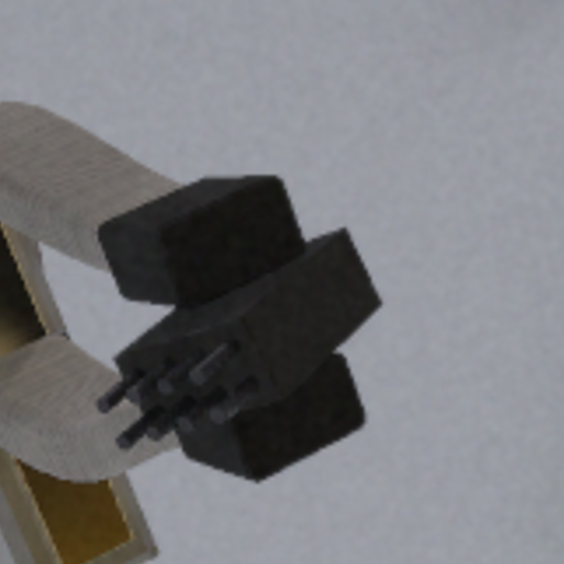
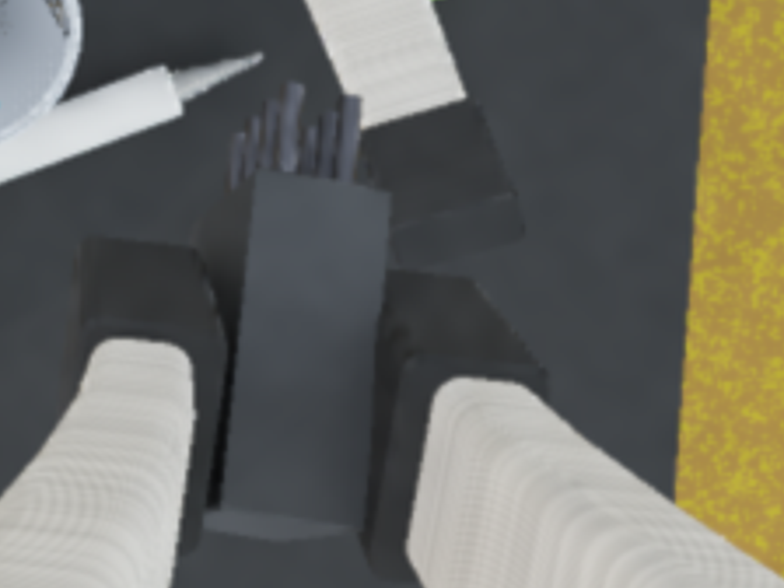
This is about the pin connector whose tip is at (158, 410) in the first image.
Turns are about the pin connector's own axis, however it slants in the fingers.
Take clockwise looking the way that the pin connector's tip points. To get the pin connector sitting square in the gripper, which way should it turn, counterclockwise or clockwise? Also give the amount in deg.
counterclockwise, 6.3 degrees
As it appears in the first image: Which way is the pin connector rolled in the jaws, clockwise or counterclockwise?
counterclockwise
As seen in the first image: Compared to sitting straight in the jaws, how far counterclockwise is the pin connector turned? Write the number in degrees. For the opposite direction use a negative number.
+6.3
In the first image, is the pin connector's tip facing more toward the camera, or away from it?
toward
